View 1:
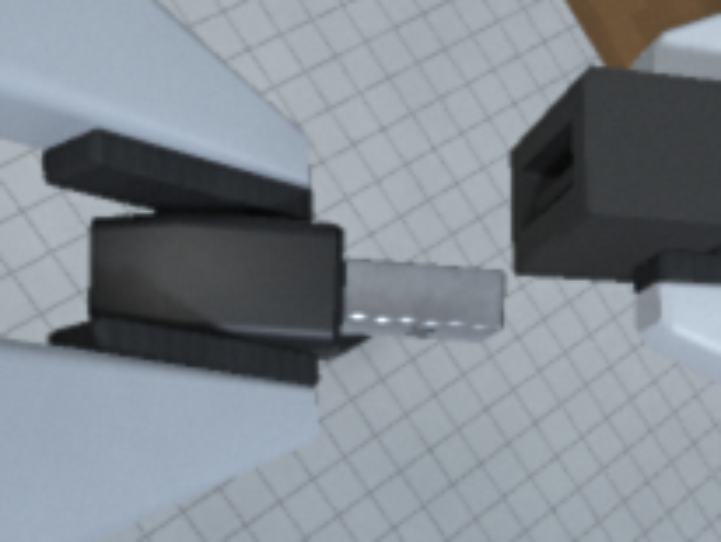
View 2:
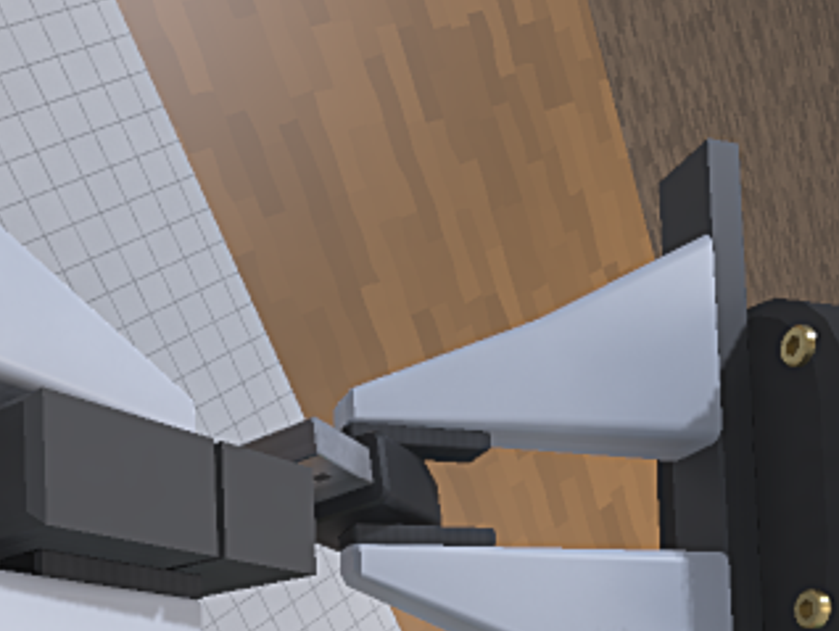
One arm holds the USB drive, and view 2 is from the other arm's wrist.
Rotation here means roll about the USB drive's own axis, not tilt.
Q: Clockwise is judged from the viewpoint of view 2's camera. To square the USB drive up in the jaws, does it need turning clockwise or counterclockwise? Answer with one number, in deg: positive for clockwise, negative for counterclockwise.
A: 7
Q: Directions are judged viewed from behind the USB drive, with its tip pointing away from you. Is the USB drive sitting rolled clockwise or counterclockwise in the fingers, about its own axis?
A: Clockwise
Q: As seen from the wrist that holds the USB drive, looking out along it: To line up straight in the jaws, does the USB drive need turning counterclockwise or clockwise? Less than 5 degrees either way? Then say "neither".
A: Counterclockwise
